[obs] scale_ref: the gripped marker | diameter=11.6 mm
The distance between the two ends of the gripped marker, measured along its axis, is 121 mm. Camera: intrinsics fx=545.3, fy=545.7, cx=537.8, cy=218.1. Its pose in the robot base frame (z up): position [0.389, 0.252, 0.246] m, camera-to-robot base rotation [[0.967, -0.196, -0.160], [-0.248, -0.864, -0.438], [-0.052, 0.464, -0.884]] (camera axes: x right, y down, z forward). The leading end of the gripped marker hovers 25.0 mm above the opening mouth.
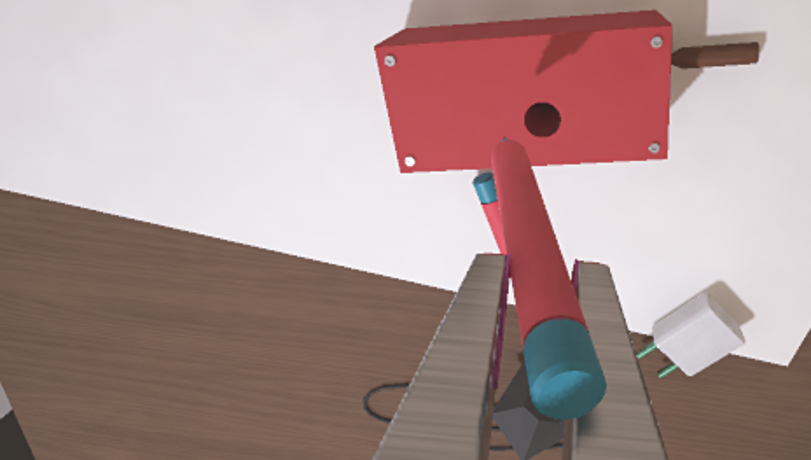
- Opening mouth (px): [542, 120]
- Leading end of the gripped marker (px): [504, 139]
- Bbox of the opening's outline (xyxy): [524, 102, 560, 137]
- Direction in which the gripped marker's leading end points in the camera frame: [-0.14, -0.44, 0.89]
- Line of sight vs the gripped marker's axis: 19 deg
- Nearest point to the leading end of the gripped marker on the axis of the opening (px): [539, 142]
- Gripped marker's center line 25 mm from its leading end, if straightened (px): [495, 166]
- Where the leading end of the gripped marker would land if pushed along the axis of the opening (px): [511, 117]
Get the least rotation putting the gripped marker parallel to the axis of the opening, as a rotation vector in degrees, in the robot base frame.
[-2, -11, 0]
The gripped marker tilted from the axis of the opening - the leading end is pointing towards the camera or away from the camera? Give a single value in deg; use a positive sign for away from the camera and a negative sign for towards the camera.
4
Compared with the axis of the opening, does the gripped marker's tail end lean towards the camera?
Yes
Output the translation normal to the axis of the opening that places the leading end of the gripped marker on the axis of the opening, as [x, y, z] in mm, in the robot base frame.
[11.4, -3.9, 0.0]
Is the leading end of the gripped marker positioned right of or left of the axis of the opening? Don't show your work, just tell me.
Left
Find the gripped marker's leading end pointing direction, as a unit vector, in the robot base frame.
[-0.19, 0.03, -0.98]
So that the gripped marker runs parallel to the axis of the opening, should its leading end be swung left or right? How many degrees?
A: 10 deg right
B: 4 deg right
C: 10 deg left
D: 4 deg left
A
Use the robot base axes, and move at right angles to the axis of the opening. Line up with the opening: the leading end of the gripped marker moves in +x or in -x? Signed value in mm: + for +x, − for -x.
11.4
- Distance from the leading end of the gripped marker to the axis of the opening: 12.0 mm
